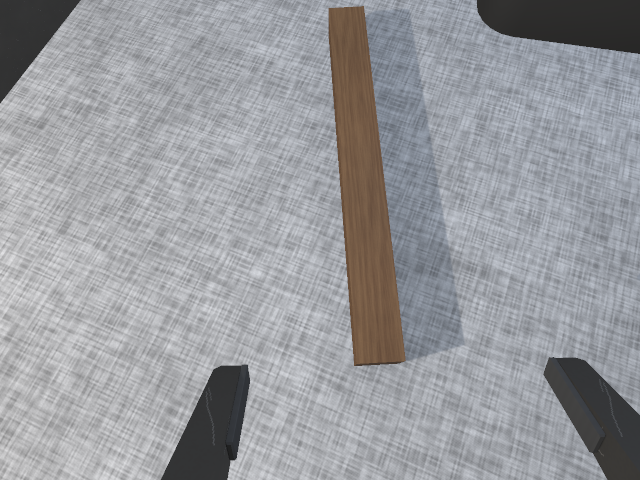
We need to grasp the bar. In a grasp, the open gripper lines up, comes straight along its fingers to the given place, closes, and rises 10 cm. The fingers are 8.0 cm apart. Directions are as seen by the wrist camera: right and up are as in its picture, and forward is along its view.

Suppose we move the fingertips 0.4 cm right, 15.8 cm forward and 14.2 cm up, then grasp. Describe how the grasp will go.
It's held firmly, and lifts cleanly.

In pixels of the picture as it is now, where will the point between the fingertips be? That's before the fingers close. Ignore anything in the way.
[357, 74]

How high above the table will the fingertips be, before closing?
0.8 cm

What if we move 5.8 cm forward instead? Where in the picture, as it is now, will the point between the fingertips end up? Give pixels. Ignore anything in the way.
[370, 324]

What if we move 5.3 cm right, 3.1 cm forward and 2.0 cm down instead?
[534, 397]
